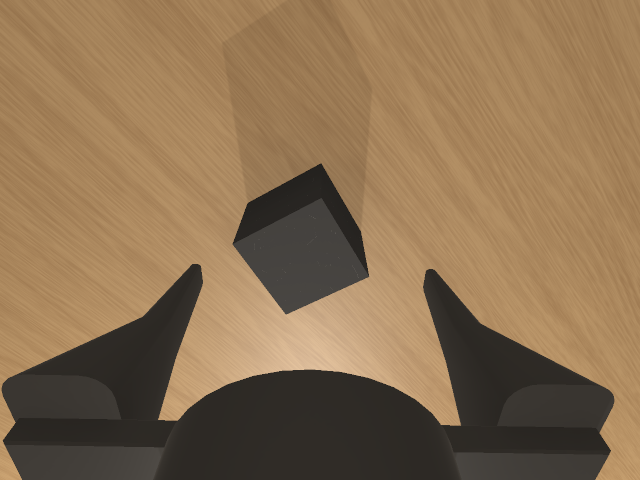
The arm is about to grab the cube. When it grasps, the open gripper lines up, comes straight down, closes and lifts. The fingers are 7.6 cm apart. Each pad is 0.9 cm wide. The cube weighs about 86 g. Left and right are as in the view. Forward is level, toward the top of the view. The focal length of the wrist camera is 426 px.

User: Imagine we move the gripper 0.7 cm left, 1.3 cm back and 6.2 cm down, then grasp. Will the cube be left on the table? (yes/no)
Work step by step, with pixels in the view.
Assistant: Open fingertips: (222, 225) and (379, 229)
Their height above the table: 2.8 cm
Way in: clear.
The fingers overlap it by 1.8 cm from their tips.
Width at the pads: 5.5 cm
Once gripped, the pads press on it about 15° from head-on.
Weight: about 86 g
Center of mass: (303, 237), 1.0 cm horizontally from the middle of where it's gripped
The pads can hold that.
Answer: no
